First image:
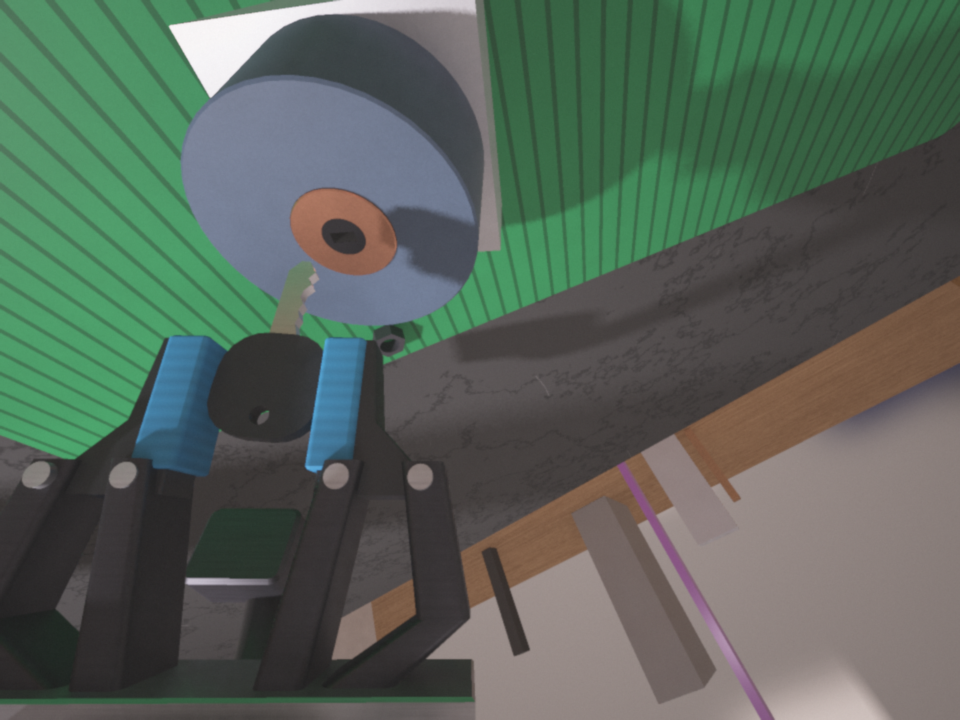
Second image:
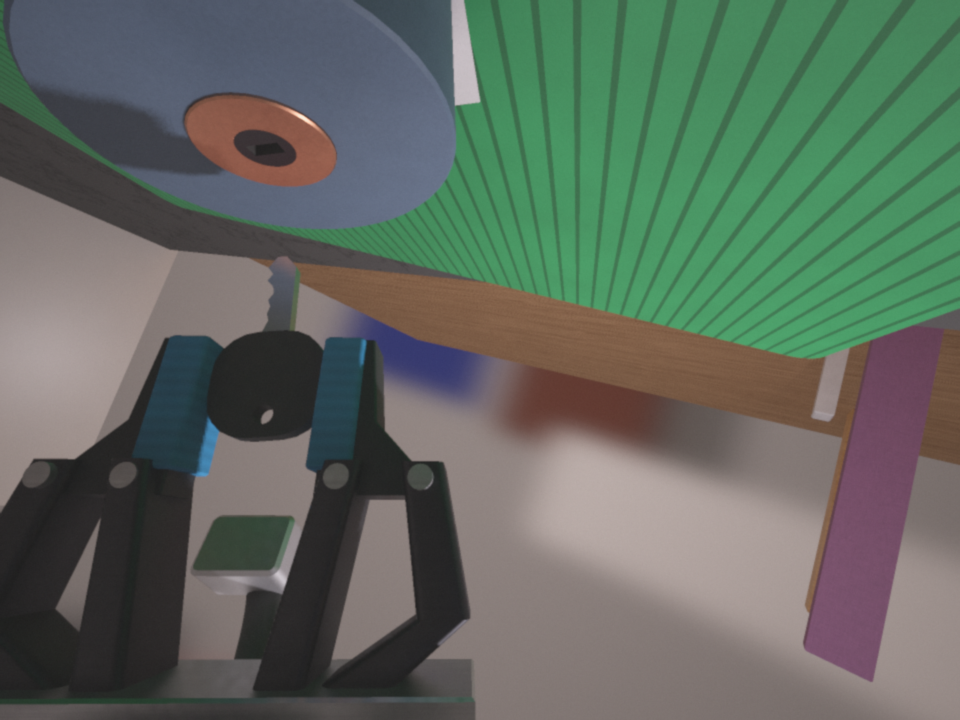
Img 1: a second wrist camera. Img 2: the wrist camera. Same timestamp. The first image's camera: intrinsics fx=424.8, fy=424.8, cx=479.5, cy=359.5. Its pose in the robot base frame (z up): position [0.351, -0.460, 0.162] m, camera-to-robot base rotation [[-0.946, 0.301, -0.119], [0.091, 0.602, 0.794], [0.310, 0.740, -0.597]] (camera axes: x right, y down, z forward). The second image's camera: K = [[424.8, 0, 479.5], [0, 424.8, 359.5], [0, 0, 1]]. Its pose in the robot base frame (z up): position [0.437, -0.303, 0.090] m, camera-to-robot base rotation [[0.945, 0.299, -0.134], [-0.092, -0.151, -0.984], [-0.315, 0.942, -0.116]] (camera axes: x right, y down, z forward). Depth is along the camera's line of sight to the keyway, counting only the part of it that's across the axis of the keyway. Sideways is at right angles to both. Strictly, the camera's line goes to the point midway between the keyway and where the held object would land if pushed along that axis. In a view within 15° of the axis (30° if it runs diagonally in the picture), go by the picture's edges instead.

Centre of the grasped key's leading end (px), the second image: (285, 260)

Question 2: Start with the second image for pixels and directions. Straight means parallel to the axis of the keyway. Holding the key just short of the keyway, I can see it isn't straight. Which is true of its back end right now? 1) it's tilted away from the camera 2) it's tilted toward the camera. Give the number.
2

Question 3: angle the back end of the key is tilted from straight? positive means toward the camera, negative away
+12°
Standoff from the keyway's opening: 22.8 mm
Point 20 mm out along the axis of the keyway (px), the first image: (326, 284)
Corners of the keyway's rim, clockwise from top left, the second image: (245, 146), (276, 142), (285, 152), (255, 155)
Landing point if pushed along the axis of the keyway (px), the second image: (288, 173)
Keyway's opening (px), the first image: (343, 237)

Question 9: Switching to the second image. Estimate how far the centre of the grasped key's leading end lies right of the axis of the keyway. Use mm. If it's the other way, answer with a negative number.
5.0
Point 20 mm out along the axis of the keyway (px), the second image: (262, 231)

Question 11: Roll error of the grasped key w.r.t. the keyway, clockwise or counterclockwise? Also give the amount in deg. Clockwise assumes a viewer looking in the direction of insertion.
Clockwise, 9°
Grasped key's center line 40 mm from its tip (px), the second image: (266, 422)
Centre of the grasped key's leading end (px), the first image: (308, 264)
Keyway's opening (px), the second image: (265, 149)
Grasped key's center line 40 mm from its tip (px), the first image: (261, 423)
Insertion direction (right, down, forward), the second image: [-0.04, -0.99, 0.17]
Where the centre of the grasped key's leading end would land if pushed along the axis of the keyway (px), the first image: (331, 209)

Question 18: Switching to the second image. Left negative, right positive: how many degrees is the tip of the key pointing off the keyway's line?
4°

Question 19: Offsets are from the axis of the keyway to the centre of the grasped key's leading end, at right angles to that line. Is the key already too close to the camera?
No

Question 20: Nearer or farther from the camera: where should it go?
nearer

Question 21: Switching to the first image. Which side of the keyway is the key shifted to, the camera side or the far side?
The camera side, 7.5 mm.

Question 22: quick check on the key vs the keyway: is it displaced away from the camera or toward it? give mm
toward the camera, 7.5 mm
